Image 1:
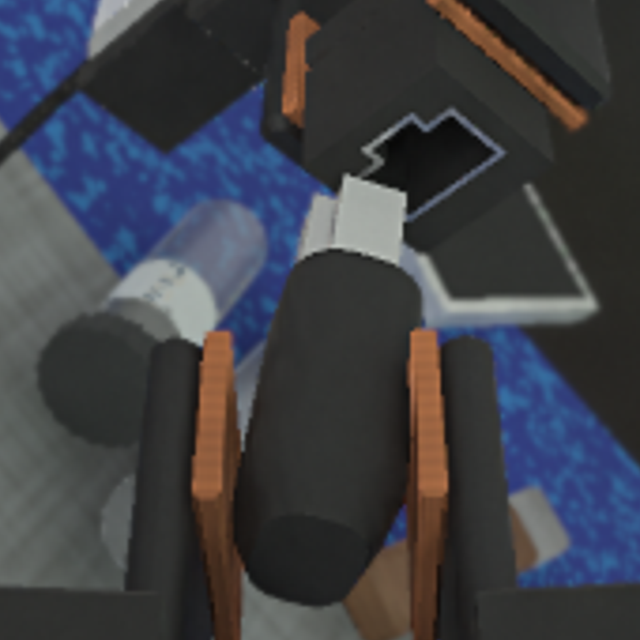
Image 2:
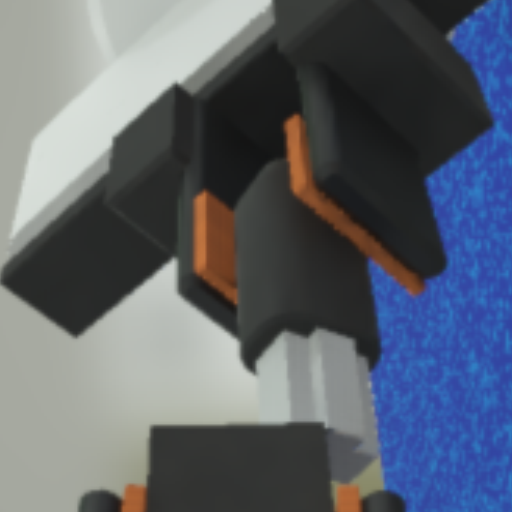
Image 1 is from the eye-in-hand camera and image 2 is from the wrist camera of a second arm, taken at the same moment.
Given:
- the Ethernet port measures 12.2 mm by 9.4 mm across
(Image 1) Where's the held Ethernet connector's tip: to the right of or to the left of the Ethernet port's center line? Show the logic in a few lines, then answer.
Tip at (359, 225), Ethernet port at (429, 166)
Gap along the axis ≈ 2.3 mm
Pushed straight in, it lands at (359, 210)
Its miss has a component of 72.6 px to the left
Scale that way ≈ 9.67 px/mm
Offset = 72.6 / 9.67 = 7.5 mm
Final answer: left
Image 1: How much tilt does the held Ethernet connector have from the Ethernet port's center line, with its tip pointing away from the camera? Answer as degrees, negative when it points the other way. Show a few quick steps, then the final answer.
Tip at (359, 225)
30 mm back along its center line: (328, 425)
If it were straight, that would be at (365, 454)
The difference has a component of 27.2 px nearer to the camera
At about 7.02 px/mm, that's 27.2 / 7.02 = 3.9 mm
Its rear end leans asin(3.9 / 30) = 7° that way, so its tip points further from the camera
Final answer: 7
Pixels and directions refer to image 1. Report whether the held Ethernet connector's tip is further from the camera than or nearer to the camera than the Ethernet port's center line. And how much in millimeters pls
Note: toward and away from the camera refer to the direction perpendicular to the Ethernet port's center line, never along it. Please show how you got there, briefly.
Image 1: tip at (359, 225), Ethernet port at (429, 166)
Image 2: tip at (321, 460), Ethernet port at (238, 481)
Let g be the gap along the axis, d the offset away from image 1's camera, and s the offset to the right in image 1
s ≈ -7.5 mm
In image 1 it looks 5.6 mm out along the axis: 0.65 g + 0.76 d + 0.03 s = 5.6
In image 2 it looks 2.1 mm out along the axis: 0.73 g - 0.52 d - 0.44 s = 2.1
Solving: g = 2.4 mm, d = 5.6 mm
Final answer: 5.6 mm further
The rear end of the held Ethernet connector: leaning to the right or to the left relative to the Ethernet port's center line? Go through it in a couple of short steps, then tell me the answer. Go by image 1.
Tip at (359, 225)
30 mm back along its center line: (328, 425)
If it were straight, that would be at (365, 454)
The difference has a component of 34.3 px to the left
At about 11.4 px/mm, that's 34.3 / 11.4 = 3.0 mm
Its rear end leans asin(3.0 / 30) = 6° that way, so its tip points to the right
Final answer: left
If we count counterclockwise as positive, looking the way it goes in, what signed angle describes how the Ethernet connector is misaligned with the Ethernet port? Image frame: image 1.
29°
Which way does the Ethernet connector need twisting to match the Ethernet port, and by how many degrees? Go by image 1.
Clockwise, 29°
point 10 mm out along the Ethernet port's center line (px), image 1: (435, 233)
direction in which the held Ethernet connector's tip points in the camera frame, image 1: [0.07, -0.45, 0.89]
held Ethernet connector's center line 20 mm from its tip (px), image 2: (308, 327)
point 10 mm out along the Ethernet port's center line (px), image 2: (236, 419)
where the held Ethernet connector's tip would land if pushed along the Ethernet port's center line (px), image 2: (322, 475)
